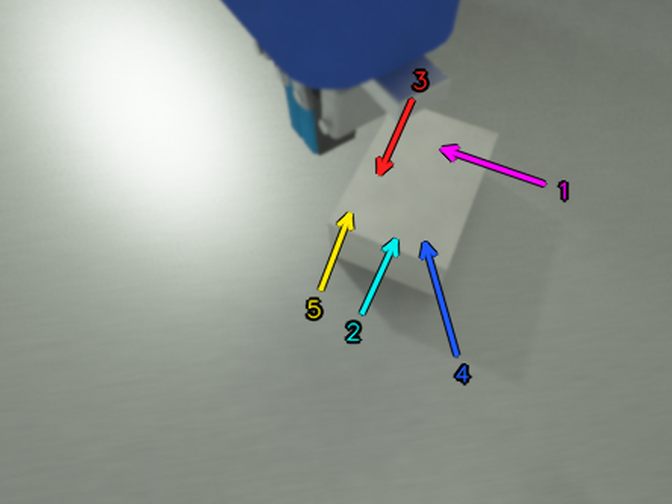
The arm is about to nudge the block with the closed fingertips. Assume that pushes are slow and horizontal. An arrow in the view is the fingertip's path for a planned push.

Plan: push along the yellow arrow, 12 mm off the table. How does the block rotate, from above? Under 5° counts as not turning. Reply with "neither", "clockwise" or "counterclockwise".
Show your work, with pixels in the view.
The push goes from (321, 289) to (349, 214).
In the view, it goes mostly up.
The center of mass is at (414, 194). Projected to the push's height, it's at (413, 199).
The push's line passes left of the center of mass.
Pushing up, left of the center of mass, turns it clockwise.
Answer: clockwise
